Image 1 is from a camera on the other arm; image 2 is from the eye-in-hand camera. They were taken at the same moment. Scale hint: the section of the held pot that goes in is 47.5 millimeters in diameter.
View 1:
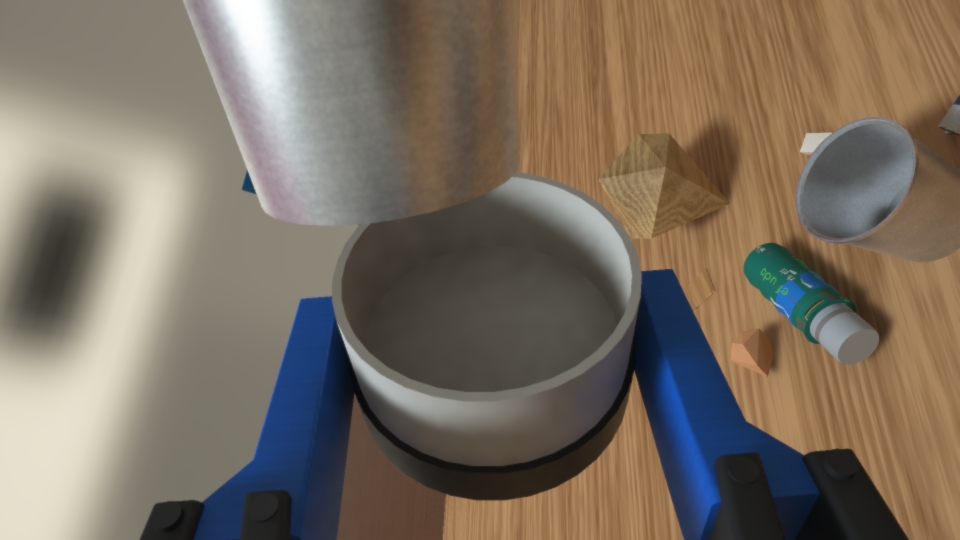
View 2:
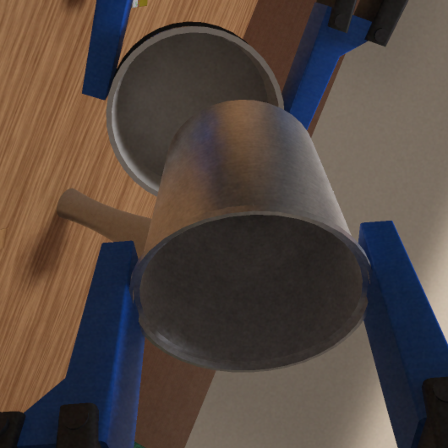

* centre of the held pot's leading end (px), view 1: [392, 176]
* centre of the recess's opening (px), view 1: [484, 268]
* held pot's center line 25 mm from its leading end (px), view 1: [365, 34]
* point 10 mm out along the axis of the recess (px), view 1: [482, 232]
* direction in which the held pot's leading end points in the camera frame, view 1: [0.12, 0.90, 0.42]
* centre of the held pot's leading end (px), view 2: [241, 166]
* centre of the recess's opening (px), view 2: [197, 121]
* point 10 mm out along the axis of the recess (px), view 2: [198, 126]
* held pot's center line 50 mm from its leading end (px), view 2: [250, 282]
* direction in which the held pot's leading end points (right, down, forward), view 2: [-0.04, -0.67, 0.74]
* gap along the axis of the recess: 19.3 mm
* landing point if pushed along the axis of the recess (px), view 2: [234, 152]
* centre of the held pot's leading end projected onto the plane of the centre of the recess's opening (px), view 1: [407, 249]
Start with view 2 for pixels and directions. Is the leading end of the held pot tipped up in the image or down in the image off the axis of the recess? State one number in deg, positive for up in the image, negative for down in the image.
22
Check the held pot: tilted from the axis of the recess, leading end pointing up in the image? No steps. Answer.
yes
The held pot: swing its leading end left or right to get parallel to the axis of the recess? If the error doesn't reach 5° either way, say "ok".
ok
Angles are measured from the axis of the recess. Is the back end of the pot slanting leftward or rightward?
It slants leftward.
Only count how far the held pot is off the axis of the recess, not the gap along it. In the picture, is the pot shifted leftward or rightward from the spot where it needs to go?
It's shifted rightward.
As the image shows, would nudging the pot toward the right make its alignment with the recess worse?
Yes
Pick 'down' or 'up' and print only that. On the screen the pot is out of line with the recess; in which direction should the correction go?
up
